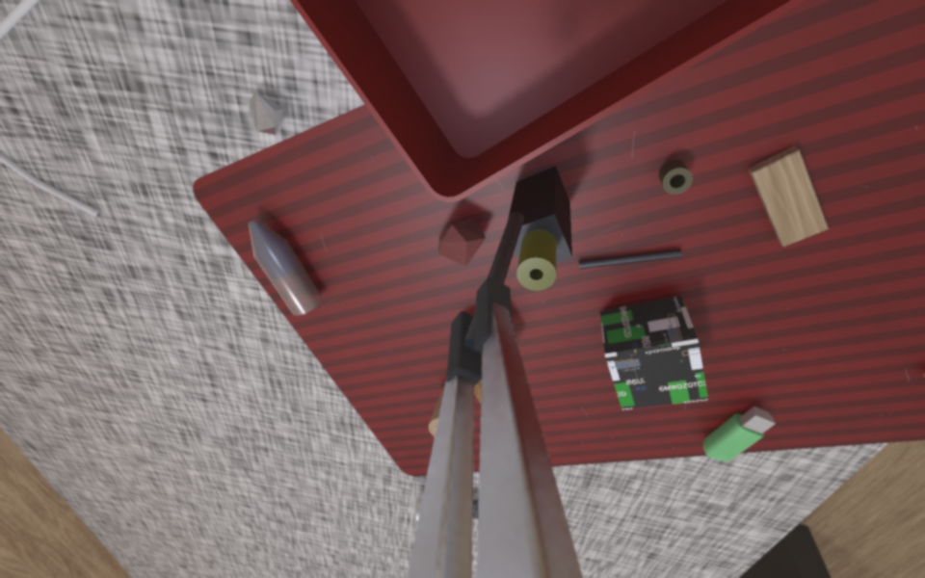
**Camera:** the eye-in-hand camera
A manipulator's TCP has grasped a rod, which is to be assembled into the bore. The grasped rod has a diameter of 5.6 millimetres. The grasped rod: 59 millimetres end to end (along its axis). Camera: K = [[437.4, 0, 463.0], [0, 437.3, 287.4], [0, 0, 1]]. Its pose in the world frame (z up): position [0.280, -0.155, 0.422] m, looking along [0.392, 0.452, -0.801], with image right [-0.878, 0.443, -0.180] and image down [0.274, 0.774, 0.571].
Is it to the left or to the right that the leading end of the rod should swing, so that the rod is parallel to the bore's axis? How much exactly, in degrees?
left, 6°
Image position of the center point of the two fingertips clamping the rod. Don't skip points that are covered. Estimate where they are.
(479, 306)
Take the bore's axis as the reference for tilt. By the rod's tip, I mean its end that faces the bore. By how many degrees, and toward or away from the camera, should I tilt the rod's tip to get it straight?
11 degrees, away from the camera.
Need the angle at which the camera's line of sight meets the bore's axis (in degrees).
33°
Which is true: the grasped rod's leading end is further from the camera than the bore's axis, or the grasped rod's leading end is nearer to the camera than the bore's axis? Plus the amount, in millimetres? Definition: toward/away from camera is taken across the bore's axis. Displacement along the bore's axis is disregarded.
nearer, 32.1 mm
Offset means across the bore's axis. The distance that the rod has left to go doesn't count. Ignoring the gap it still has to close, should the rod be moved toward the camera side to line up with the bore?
No
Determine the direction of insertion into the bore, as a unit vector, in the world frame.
[0.00, 0.00, -1.00]
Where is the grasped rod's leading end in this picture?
(516, 218)
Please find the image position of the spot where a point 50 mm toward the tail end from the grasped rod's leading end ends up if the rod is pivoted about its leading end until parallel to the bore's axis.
(501, 299)
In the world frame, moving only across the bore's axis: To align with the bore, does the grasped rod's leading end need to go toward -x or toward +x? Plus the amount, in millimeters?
+x, 6.1 mm
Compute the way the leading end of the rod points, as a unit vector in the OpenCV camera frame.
[0.28, -0.70, 0.66]
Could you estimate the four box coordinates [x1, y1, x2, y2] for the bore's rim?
[529, 268, 543, 280]
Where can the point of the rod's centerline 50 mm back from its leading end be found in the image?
(482, 320)
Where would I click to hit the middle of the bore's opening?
(536, 274)
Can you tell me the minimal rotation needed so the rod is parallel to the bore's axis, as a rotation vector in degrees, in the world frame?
[7, -10, 0]
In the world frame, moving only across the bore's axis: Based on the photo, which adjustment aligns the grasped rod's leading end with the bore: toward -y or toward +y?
+y
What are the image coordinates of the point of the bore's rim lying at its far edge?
(535, 280)
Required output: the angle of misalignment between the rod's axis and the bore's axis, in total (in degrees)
12°
